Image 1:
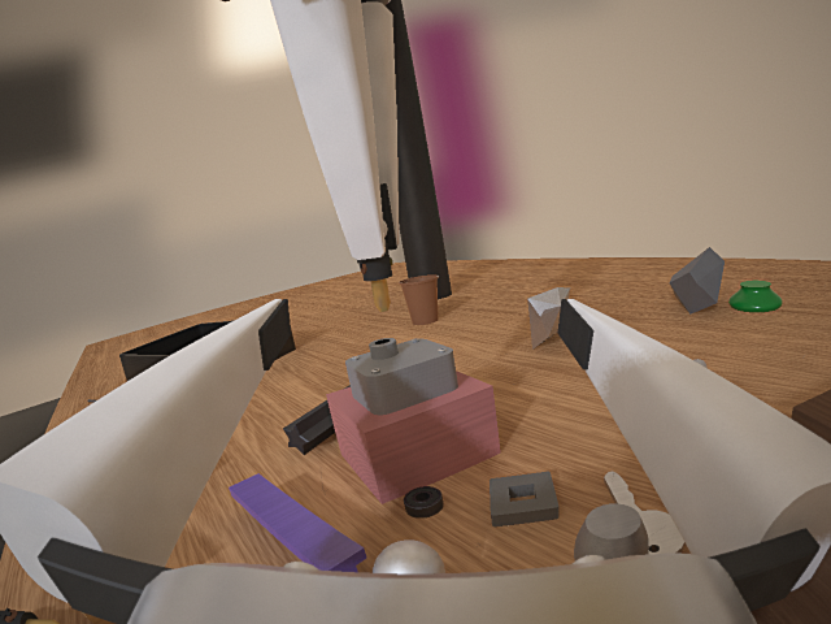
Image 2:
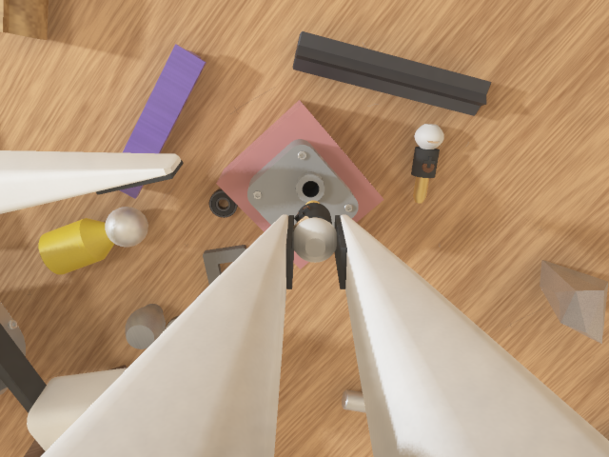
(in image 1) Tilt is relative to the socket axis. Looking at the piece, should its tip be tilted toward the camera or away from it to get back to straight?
toward

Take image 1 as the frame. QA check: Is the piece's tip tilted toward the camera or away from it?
The tip is tilted 4° away from the camera.

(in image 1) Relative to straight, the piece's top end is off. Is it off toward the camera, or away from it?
toward

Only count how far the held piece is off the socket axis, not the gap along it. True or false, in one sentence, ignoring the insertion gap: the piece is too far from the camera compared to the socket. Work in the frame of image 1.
False, it is not too far from the camera.

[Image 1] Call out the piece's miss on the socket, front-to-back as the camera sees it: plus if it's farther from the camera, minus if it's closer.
-1.4 mm

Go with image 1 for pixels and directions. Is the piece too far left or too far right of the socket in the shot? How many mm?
Right, 3.6 mm

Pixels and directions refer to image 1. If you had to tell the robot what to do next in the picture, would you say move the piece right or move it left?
I'd say move it left.

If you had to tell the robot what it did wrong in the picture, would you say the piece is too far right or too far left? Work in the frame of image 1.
I'd say it's too far right.
